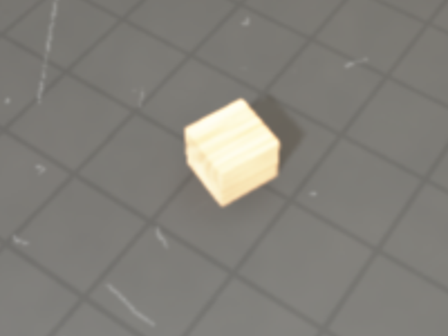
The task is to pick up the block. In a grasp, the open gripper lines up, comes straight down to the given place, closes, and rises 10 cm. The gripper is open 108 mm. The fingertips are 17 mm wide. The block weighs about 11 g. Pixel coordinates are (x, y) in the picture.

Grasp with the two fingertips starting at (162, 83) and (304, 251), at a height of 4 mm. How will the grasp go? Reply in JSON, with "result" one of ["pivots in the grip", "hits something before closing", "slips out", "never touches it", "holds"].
{"result": "holds"}
